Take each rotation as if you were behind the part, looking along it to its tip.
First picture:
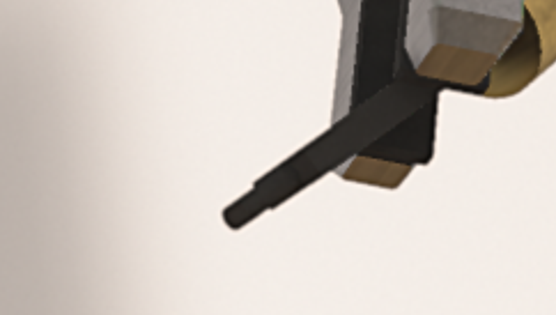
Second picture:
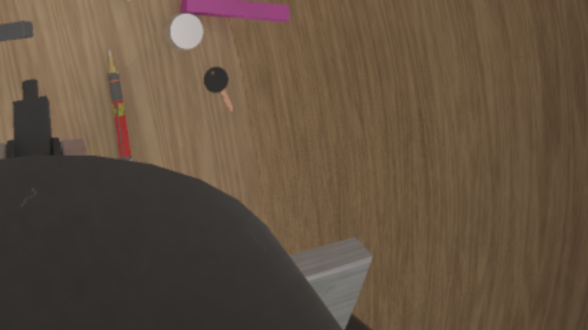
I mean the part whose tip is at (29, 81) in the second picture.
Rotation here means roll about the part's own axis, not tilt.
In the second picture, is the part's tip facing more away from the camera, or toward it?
Away
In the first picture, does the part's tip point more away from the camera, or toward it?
Toward
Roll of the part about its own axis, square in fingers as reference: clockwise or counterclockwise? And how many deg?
Counterclockwise, 14°
